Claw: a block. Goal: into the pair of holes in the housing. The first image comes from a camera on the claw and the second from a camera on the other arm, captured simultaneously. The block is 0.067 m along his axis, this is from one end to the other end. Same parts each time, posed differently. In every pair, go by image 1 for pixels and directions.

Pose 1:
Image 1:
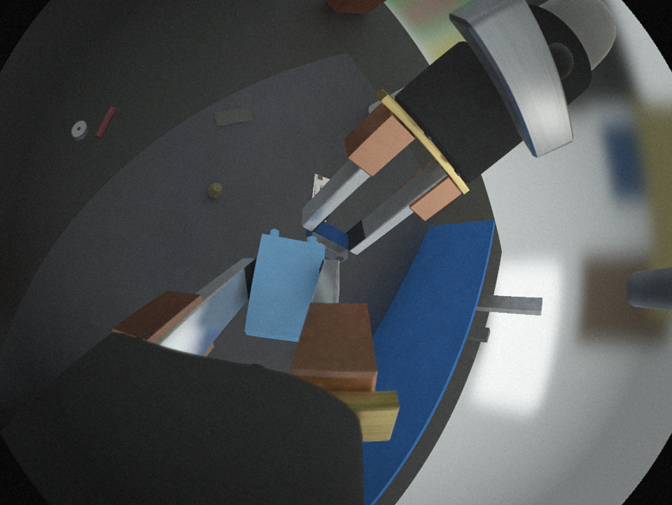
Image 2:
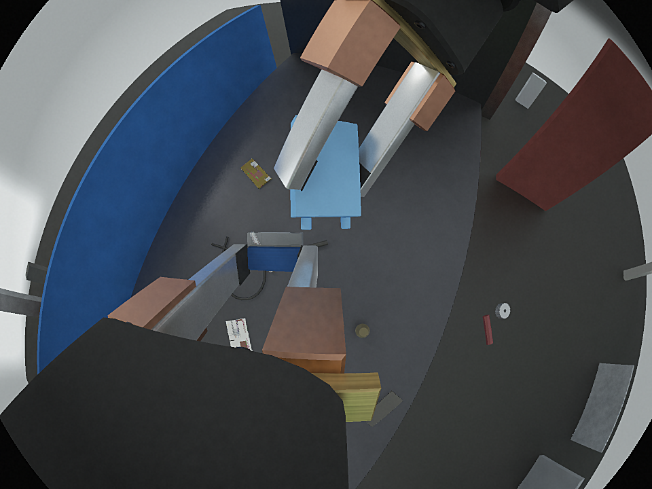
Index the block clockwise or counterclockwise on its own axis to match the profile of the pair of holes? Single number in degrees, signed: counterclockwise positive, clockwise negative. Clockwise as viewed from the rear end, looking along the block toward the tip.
-23
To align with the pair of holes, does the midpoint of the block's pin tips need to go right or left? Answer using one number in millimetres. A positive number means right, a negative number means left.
+24.2
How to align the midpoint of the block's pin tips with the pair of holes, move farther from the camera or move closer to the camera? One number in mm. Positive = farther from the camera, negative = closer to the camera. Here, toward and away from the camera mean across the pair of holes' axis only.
+22.4
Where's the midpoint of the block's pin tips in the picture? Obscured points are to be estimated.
(293, 234)
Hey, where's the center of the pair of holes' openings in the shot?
(326, 252)

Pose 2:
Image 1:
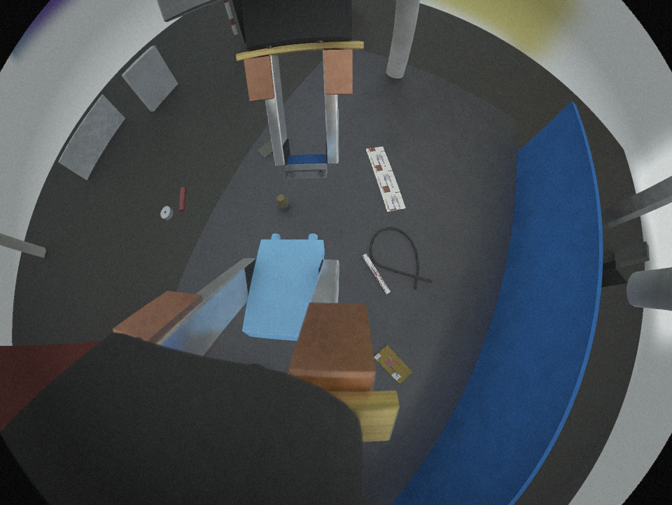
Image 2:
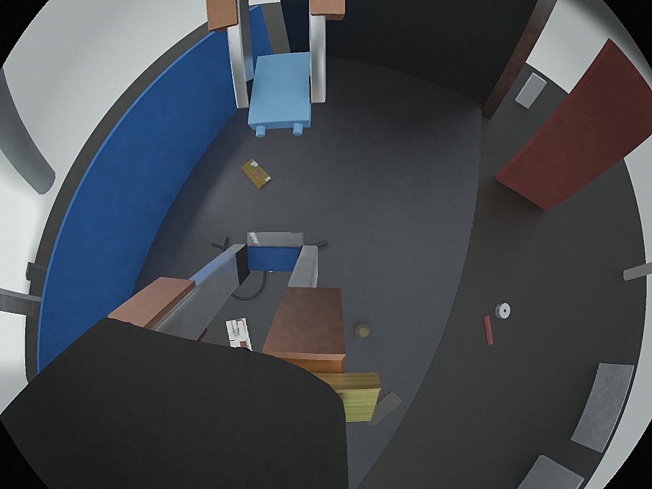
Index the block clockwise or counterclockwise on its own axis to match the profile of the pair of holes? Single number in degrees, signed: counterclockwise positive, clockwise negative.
0
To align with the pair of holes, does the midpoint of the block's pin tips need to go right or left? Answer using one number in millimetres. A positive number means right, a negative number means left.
0.0
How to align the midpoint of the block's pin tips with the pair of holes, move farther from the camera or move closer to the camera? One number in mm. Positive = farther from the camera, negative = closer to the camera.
0.0
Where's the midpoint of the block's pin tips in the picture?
(294, 235)
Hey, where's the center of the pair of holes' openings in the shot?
(305, 174)

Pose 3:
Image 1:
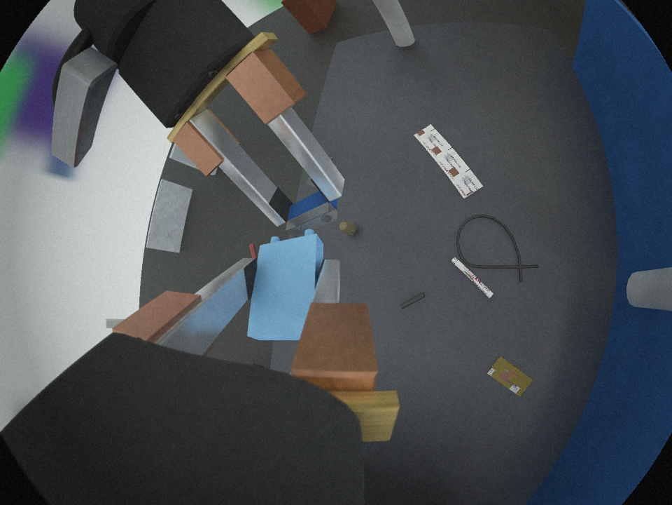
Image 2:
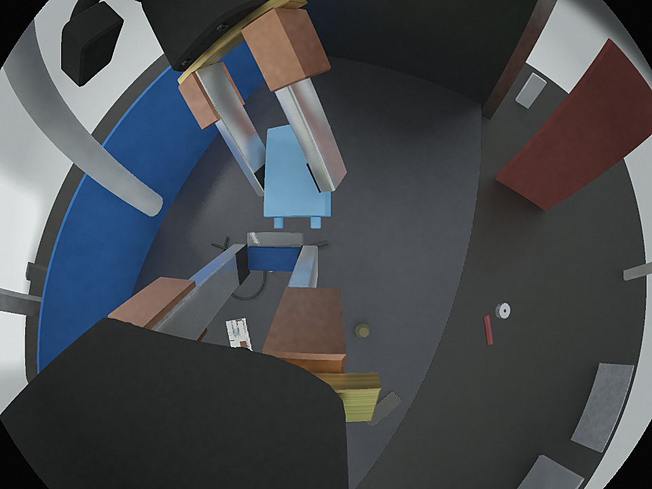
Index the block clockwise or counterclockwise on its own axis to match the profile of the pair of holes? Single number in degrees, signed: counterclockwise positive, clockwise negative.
+16
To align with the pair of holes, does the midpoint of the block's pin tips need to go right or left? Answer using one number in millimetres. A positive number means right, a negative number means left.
+10.8
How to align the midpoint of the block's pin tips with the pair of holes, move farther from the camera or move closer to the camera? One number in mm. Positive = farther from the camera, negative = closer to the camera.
-8.6
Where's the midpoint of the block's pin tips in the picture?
(292, 234)
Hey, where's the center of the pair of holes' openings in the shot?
(310, 225)

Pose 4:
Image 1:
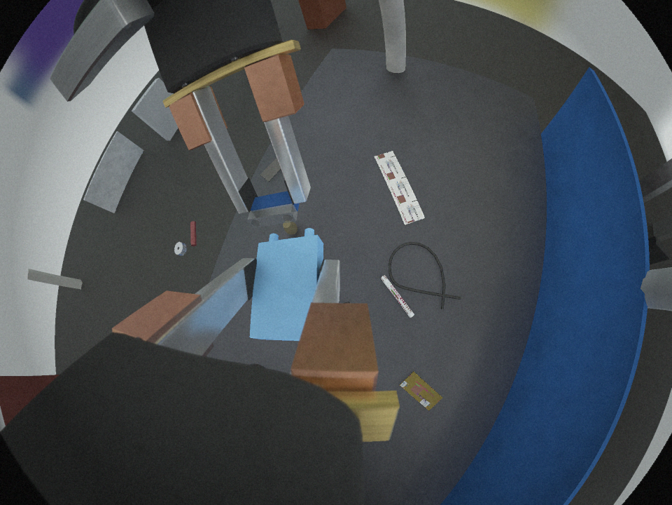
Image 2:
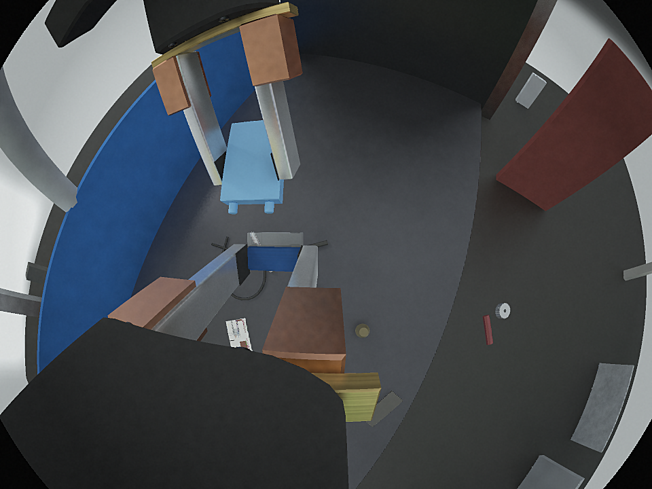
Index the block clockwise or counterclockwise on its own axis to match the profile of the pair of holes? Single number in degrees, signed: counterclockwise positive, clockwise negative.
-1
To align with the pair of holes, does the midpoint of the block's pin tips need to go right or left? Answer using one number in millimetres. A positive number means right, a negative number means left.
-15.3
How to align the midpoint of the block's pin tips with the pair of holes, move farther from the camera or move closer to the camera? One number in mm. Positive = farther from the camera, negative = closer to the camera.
+8.1
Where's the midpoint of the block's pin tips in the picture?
(291, 232)
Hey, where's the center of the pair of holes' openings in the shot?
(270, 220)

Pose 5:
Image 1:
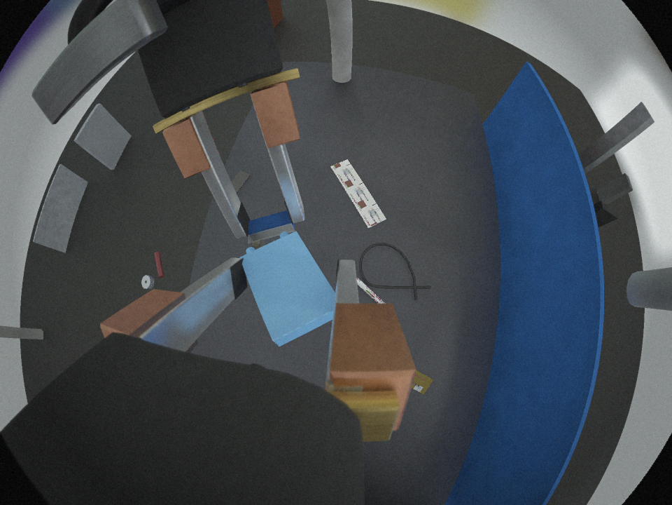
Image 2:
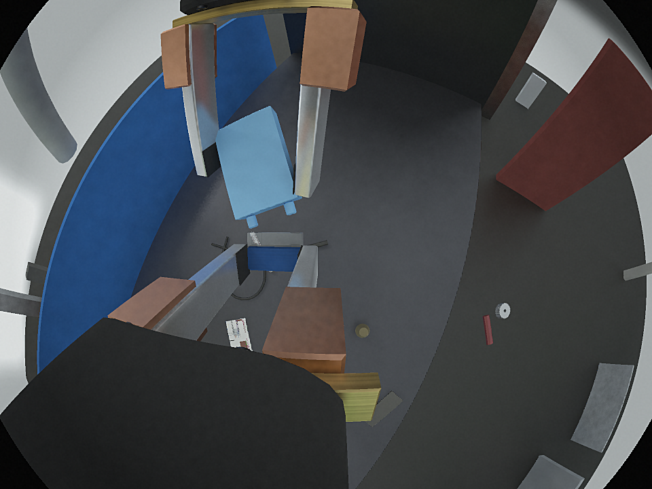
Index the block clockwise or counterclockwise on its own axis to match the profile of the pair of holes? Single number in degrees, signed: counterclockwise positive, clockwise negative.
+6
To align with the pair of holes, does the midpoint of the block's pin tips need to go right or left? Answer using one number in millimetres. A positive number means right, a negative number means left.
+3.7
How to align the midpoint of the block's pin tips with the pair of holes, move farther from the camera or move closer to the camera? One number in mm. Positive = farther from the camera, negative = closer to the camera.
+9.3
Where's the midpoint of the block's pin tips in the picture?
(266, 241)
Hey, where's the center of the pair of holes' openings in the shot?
(271, 241)
